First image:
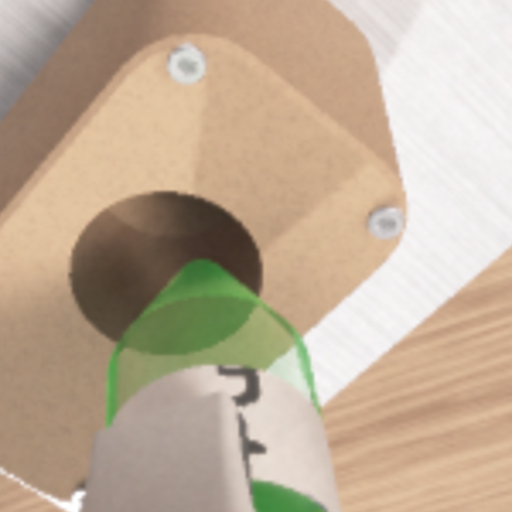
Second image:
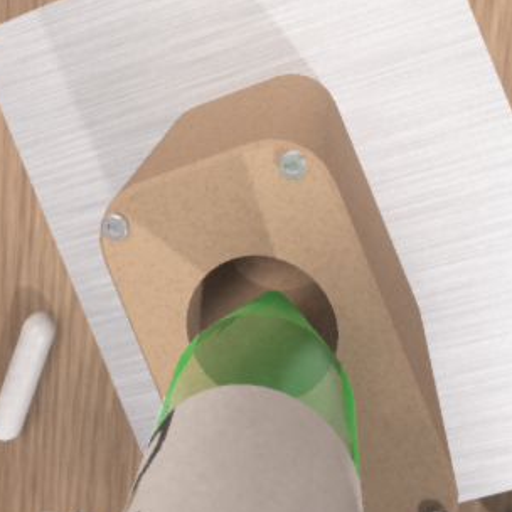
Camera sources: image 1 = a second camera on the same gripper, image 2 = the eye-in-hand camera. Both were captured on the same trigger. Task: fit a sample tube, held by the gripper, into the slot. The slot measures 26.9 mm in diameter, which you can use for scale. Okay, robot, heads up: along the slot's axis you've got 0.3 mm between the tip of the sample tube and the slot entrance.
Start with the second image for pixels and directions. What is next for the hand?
Tilt the sample tube's tail end 3° away from the viewer, pivoting on its tip. Move the sample tube 1.6 mm to the left and 4.6 mm away from the viewer. Then push it straight in.
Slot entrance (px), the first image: x=165, y=277
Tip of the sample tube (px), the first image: x=200, y=279
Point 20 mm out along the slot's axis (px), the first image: x=160, y=365
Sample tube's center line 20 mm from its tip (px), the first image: x=208, y=367
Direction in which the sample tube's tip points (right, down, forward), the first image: [-0.01, -0.65, 0.76]
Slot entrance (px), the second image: x=261, y=329
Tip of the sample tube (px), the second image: x=274, y=308
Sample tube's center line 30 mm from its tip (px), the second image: x=254, y=450
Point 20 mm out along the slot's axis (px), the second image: x=243, y=424
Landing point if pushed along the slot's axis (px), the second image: x=274, y=307
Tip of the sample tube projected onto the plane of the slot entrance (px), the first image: x=200, y=278
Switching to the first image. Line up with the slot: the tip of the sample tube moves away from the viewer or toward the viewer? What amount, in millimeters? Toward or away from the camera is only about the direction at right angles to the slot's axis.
Away, 0.1 mm
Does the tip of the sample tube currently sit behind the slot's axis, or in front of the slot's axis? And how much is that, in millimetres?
In front, 0.1 mm
